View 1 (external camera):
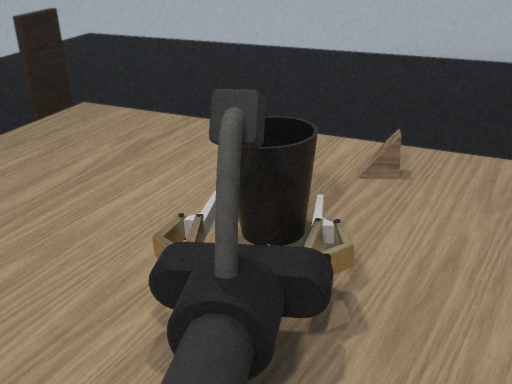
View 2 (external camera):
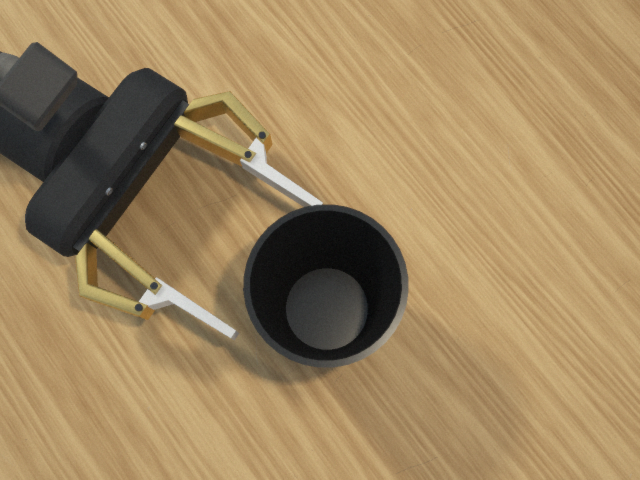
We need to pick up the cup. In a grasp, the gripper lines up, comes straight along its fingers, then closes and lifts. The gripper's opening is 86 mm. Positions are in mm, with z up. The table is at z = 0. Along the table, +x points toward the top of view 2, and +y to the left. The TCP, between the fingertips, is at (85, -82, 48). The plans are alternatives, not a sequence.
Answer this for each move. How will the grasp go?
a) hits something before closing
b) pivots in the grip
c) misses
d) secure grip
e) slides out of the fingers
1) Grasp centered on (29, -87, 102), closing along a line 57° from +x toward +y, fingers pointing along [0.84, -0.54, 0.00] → c
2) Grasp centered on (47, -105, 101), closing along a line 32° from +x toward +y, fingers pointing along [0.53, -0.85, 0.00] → a
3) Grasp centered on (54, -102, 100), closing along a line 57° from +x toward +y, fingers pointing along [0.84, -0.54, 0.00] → d
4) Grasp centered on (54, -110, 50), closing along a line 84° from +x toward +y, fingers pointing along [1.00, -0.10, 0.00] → a
